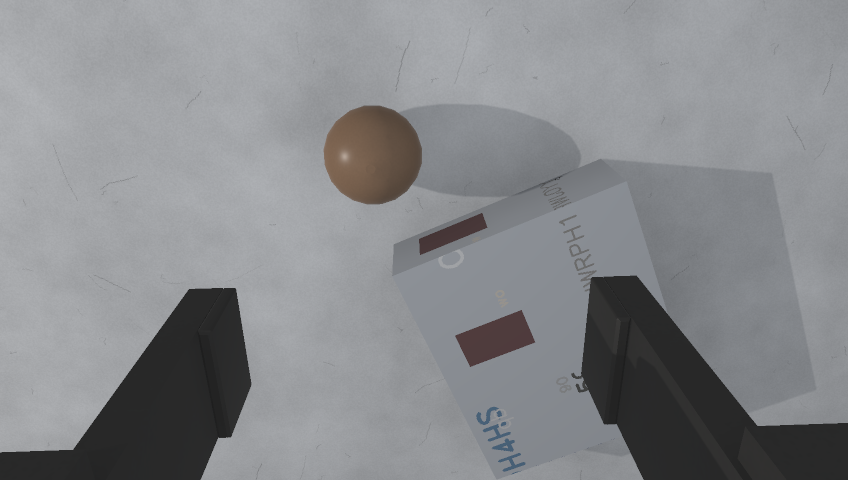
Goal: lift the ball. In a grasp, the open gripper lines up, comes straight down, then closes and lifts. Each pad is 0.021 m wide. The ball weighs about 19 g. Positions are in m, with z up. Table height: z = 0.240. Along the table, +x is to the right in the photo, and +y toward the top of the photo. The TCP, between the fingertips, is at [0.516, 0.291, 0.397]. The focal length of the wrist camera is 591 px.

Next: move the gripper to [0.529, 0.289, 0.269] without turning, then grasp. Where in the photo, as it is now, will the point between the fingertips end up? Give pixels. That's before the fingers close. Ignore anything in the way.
[445, 156]

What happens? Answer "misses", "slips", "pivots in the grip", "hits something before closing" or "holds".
hits something before closing

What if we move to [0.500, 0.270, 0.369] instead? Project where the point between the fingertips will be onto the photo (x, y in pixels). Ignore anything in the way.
[351, 347]

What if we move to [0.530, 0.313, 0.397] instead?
[499, 221]
